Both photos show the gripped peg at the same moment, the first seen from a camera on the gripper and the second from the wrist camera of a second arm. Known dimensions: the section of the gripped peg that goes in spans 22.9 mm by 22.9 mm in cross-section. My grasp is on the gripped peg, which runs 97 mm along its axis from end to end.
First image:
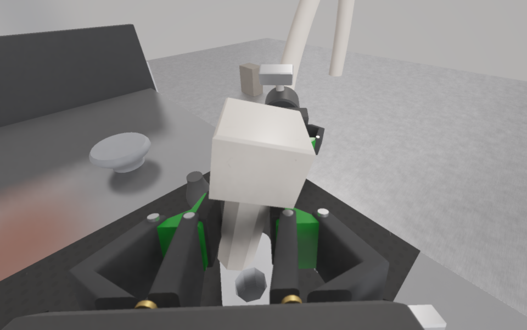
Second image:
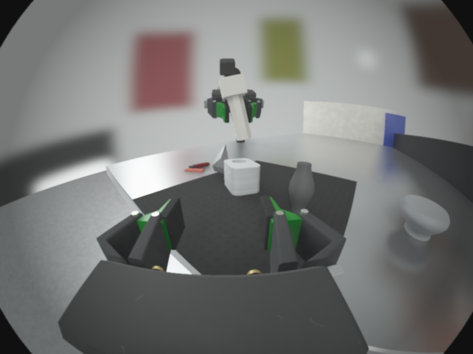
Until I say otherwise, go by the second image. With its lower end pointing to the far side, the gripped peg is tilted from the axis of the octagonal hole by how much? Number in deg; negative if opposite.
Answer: 4
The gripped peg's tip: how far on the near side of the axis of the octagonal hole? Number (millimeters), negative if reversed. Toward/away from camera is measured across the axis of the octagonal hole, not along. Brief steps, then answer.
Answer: The second image: lower end at (244, 138), octagonal hole at (239, 161)
The first image: lower end at (236, 252), octagonal hole at (250, 283)
Let g be the gap along the axis, d the offset away from the second image's camera, and s the offset to the right in the second image
s ≈ 8.1 mm
In the second image it looks 35.4 mm out along the axis: 0.97 g + 0.23 d = 35.4
In the first image it looks 19.5 mm out along the axis: 0.37 g - 0.88 d + 0.3 s = 19.5
Solving: g = 37.4 mm, d = -3.7 mm
Answer: 3.7
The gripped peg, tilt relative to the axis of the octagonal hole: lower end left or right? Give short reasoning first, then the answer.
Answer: Lower end at (244, 138)
50 mm back along its center line: (236, 107)
If it were straight, that would be at (243, 106)
The difference has a component of 6.9 px left
At about 0.66 px/mm, that's 6.9 / 0.66 = 10.5 mm
Its top leans asin(10.5 / 50) = 12° that way, so its lower end points right
Answer: right
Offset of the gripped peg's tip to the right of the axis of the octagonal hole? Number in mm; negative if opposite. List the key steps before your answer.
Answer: Lower end at (244, 138), octagonal hole at (239, 161)
Gap along the axis ≈ 37.2 mm
Pushed straight in, it lands at (244, 161)
Its miss has a component of 5.0 px right
Scale that way ≈ 0.62 px/mm
Offset = 5.0 / 0.62 = 8.1 mm
Answer: 8.1
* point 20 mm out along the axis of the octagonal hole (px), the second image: (238, 149)
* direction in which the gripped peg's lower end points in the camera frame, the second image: [0.22, 0.90, 0.37]
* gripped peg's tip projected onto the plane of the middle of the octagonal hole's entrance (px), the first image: (241, 277)
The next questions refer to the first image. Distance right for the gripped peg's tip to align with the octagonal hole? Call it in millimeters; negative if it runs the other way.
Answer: 6.2
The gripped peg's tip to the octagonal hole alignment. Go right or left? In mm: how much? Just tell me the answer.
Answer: 6.2 mm right
